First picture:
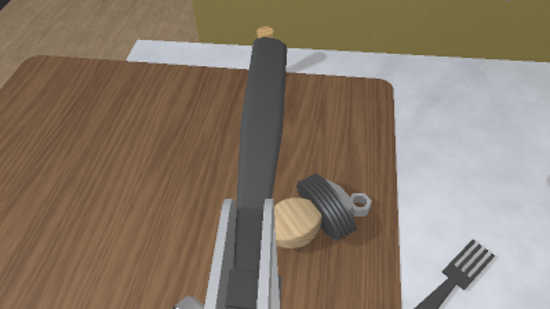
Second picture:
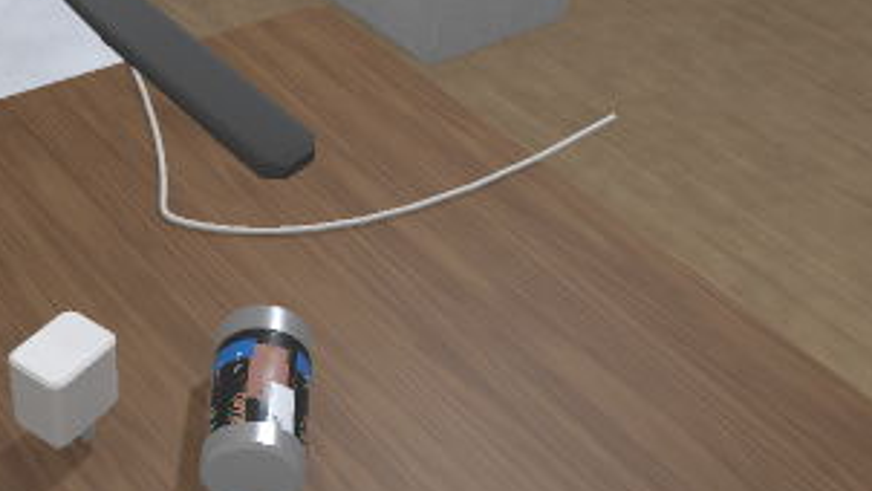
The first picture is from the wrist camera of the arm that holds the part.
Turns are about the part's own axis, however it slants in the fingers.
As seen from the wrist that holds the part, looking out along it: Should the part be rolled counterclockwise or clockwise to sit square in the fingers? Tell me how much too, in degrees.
counterclockwise, 12°
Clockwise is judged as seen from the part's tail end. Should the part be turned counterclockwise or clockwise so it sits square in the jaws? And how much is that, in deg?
counterclockwise, 12°
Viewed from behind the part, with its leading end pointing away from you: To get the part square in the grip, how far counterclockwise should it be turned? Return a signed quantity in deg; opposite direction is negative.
12
